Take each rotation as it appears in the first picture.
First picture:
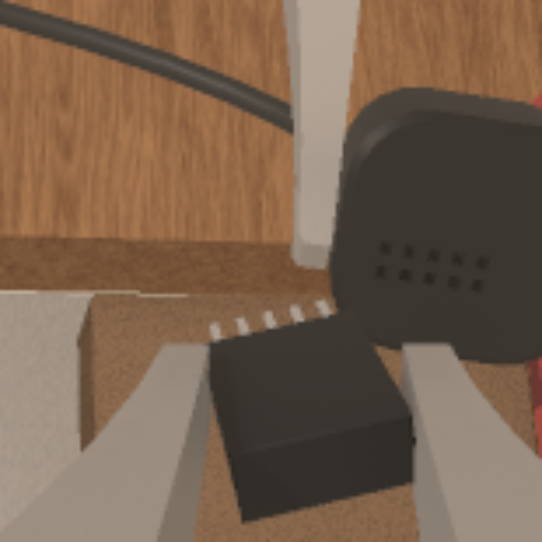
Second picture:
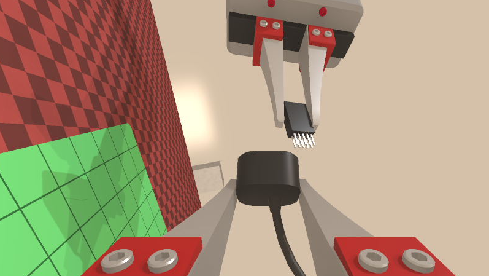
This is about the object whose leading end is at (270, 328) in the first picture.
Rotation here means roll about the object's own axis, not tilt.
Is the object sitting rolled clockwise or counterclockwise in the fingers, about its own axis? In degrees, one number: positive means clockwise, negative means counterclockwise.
-10
